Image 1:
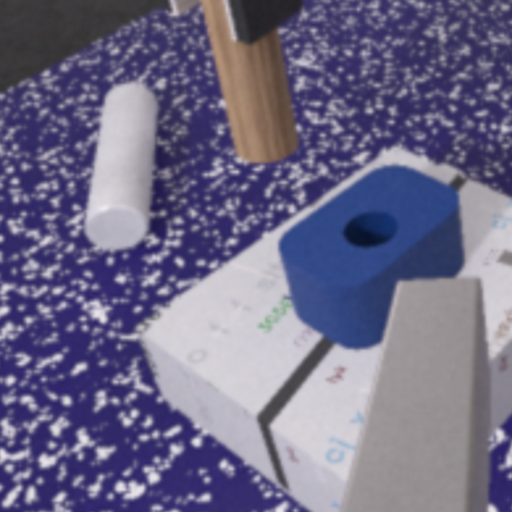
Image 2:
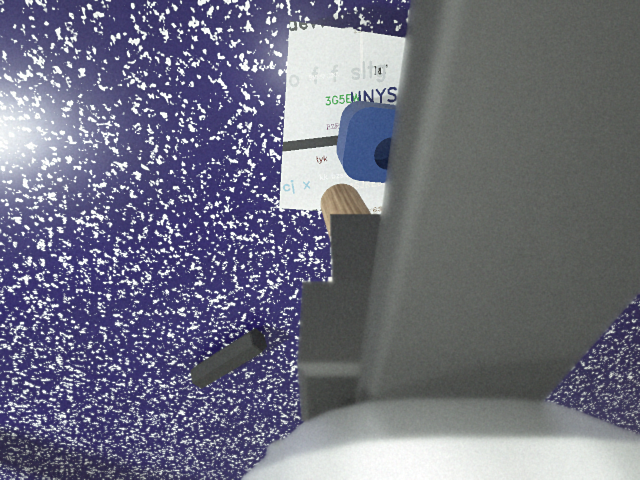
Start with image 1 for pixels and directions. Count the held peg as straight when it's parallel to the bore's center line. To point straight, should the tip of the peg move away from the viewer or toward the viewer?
away
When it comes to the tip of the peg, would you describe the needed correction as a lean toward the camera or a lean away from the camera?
Away
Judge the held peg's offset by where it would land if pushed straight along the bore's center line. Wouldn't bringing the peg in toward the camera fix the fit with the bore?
No
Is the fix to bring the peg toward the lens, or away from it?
Away from the lens, 28.3 mm.
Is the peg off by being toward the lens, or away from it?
Toward the lens, 28.3 mm.
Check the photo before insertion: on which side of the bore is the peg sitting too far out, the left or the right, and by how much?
The left, 25.4 mm
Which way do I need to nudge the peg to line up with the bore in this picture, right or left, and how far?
Right, 25.4 mm
